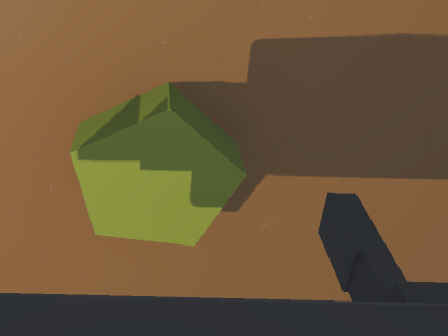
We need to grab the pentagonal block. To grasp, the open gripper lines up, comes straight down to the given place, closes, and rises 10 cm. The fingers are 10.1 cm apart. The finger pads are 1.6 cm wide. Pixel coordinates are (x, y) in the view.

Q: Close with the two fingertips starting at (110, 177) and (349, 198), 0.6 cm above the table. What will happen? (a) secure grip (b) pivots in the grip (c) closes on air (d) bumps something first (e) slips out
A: d
